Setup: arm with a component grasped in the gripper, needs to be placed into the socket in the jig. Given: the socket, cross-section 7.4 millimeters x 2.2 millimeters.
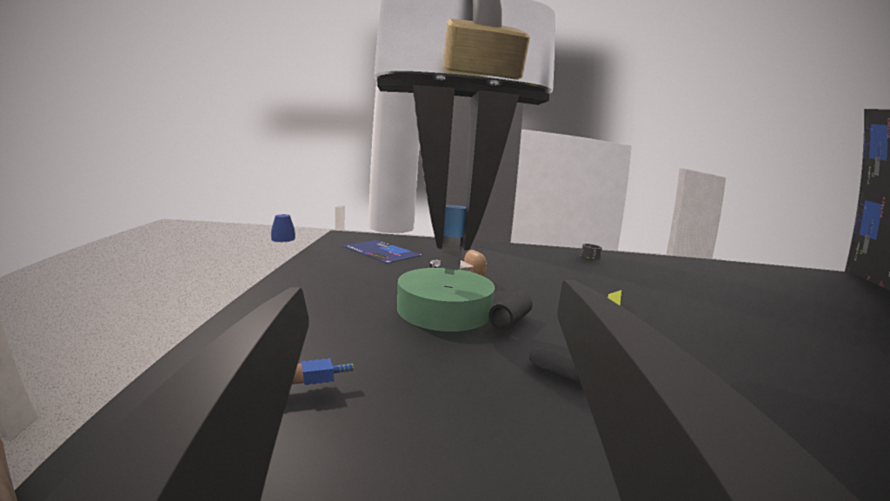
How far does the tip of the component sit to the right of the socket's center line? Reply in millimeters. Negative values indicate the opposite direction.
0
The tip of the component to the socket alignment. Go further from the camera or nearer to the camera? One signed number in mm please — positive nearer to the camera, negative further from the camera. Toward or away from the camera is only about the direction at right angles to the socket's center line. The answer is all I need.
0
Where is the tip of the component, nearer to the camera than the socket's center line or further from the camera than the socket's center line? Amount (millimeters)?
0 mm
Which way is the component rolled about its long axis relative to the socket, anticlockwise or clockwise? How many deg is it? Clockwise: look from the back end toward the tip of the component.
Unclear from this view: probably between 6° clockwise and 41° anticlockwise. I'd look again from closer, or from another side.
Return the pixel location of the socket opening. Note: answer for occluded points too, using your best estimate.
(448, 286)
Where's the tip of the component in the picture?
(449, 273)
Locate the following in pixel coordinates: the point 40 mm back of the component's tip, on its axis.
(454, 220)
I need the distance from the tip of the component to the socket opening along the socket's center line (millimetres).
10 mm
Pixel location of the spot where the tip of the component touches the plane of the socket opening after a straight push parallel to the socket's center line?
(448, 286)
